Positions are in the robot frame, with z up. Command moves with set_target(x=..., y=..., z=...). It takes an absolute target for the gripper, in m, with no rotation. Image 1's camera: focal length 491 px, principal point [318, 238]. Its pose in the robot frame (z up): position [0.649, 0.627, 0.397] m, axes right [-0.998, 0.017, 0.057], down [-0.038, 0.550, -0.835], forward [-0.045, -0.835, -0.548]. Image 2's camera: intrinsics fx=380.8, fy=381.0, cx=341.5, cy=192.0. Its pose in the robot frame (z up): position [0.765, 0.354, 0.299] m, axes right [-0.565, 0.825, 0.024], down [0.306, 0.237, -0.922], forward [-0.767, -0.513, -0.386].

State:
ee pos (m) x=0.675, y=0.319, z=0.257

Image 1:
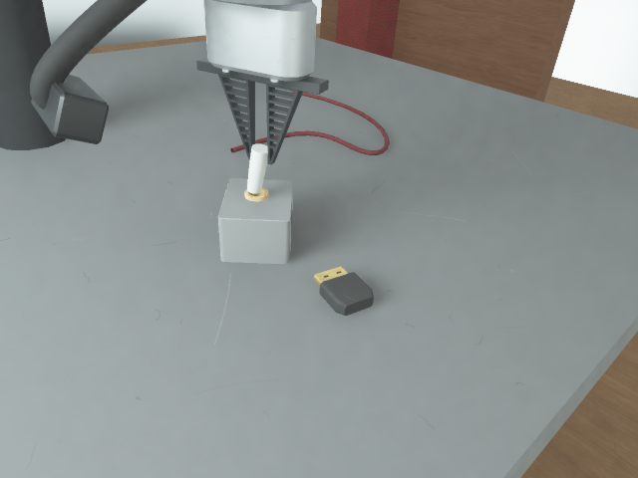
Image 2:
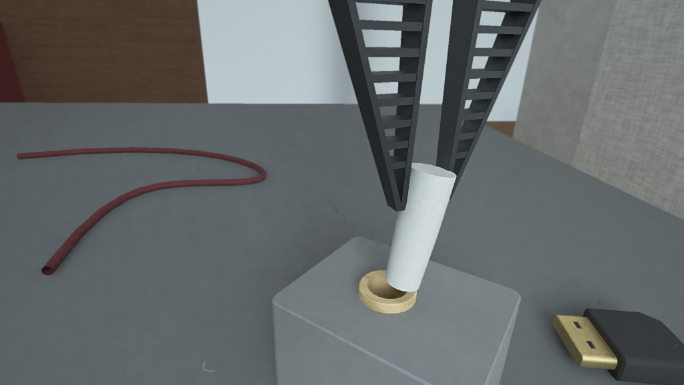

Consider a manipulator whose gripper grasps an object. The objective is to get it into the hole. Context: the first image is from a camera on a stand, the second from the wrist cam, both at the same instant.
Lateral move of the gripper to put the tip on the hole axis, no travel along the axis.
set_target(x=0.674, y=0.314, z=0.257)
